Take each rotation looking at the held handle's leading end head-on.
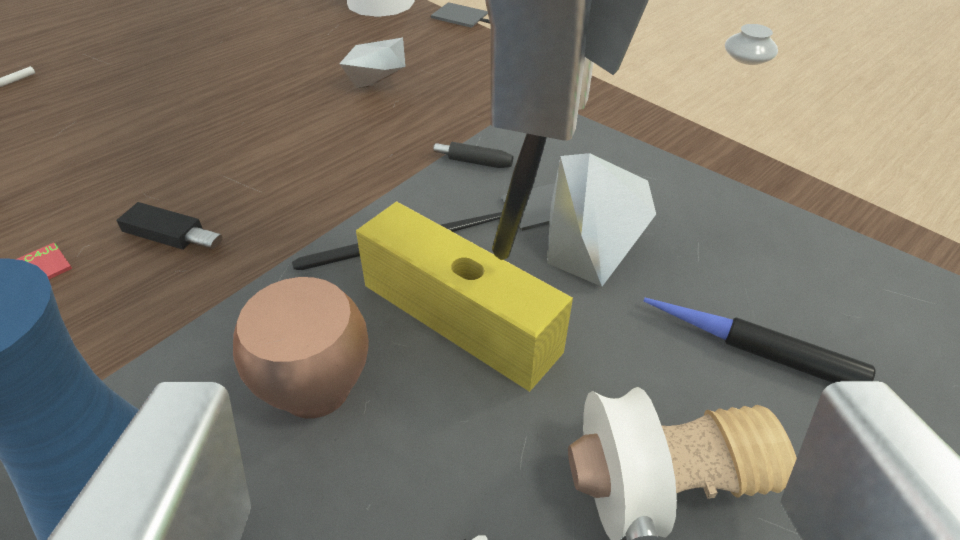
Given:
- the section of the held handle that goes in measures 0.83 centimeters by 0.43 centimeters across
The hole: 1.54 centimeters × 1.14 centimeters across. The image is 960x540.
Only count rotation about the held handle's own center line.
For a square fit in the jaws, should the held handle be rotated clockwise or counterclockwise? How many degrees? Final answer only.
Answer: 16.3 degrees clockwise
